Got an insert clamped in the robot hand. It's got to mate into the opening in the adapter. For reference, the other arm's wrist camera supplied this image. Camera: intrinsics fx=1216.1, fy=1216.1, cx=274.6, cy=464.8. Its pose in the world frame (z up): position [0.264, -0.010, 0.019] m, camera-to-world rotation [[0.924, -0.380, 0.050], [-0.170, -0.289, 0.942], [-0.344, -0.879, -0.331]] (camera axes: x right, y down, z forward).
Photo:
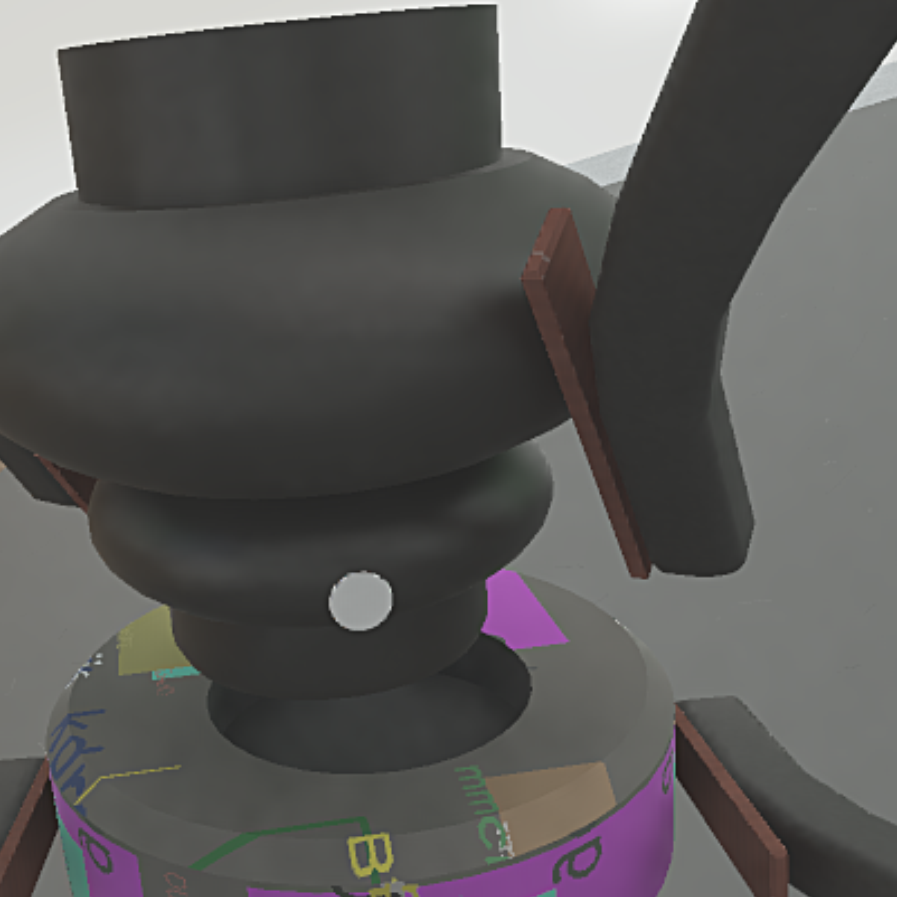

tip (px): (330, 625)
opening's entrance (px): (367, 684)
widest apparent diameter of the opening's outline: 324 px
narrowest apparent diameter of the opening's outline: 158 px
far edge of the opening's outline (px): (359, 615)
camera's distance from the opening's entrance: 12.0 cm
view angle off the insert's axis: 64°
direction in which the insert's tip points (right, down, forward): [0.10, 0.95, 0.31]
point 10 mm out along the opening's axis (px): (359, 589)
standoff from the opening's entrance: 9 mm
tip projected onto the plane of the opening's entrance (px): (337, 710)

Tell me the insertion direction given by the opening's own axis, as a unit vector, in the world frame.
[-0.26, 0.00, -0.97]

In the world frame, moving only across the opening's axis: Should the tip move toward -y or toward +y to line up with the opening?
+y

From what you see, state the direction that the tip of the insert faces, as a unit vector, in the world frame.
[-0.25, 0.00, -0.97]

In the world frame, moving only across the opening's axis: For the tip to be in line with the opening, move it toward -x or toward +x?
+x

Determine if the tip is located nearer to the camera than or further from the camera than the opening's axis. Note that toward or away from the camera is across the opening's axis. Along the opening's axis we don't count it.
nearer

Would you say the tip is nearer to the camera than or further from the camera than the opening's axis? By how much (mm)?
5 mm nearer
